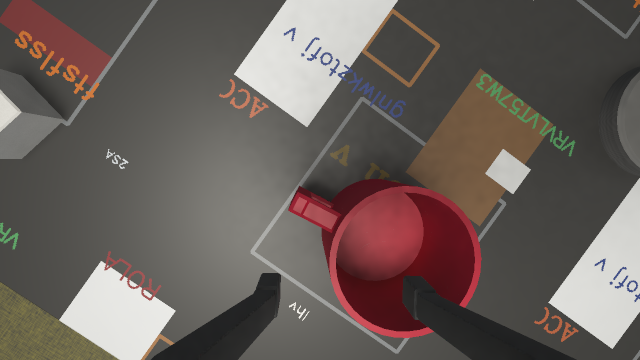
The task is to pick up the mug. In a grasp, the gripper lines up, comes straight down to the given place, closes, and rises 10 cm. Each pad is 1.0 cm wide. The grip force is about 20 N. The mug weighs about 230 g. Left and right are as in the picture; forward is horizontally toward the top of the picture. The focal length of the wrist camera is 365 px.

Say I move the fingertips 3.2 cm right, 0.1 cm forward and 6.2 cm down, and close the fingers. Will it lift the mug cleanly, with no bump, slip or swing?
No.

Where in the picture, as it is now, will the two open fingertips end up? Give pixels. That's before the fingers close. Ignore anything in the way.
[338, 251] and [425, 253]
